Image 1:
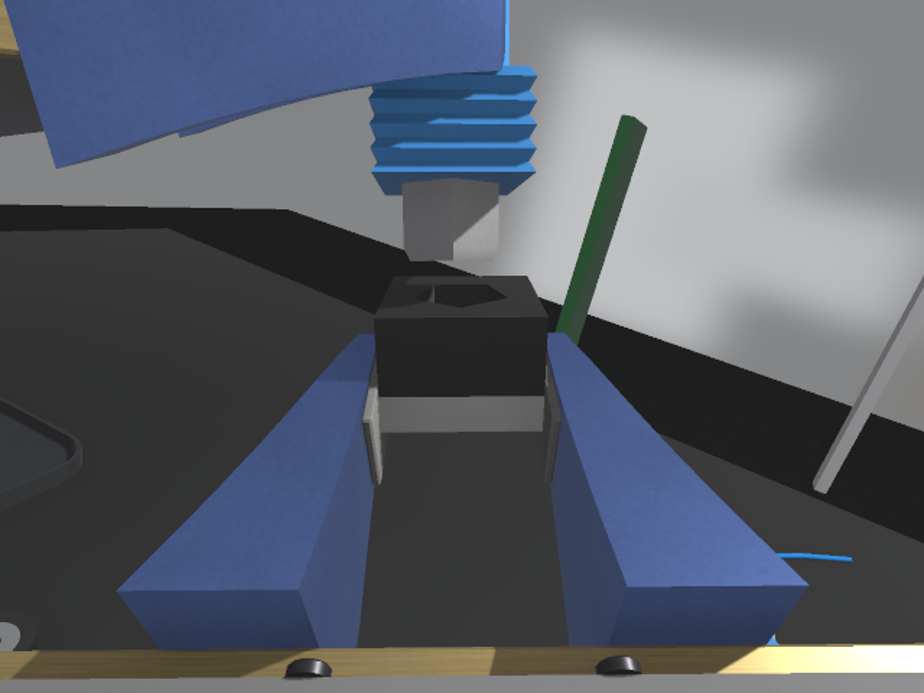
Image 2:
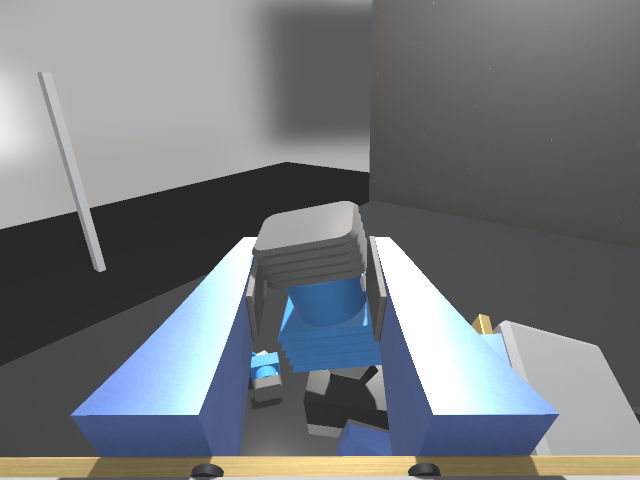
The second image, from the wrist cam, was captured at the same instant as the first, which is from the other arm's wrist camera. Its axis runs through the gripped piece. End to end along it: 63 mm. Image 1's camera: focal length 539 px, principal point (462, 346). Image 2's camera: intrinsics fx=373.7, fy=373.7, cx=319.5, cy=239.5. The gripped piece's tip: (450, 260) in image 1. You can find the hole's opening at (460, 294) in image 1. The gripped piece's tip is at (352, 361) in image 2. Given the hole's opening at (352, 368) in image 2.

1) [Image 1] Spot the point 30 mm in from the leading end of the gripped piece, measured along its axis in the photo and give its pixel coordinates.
(449, 107)

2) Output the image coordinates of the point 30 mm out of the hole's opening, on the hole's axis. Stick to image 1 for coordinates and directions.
(459, 143)

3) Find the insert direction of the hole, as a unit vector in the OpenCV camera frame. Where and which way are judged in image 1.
[0.01, 0.94, 0.35]

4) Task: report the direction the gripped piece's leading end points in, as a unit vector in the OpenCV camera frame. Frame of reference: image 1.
[0.01, 0.99, 0.16]

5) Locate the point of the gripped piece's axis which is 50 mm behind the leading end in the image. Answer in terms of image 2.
(316, 259)

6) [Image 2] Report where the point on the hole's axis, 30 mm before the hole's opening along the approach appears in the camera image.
(350, 315)

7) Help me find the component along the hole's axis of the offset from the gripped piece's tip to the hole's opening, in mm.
7.3 mm

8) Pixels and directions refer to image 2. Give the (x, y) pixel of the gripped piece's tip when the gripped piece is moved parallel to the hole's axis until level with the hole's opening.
(353, 372)

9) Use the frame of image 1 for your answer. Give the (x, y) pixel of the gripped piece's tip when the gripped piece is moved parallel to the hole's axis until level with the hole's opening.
(451, 294)

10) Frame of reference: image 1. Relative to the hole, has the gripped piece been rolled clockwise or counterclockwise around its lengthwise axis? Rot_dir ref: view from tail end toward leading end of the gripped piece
counterclockwise

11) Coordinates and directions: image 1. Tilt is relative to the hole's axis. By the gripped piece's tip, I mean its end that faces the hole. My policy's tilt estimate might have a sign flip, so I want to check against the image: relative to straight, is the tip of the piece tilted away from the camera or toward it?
The tip is tilted toward the camera.

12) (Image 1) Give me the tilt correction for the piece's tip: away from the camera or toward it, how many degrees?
Away from the camera, 11.6°

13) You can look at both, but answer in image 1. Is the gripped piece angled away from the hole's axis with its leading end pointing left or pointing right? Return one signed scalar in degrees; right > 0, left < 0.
0.0
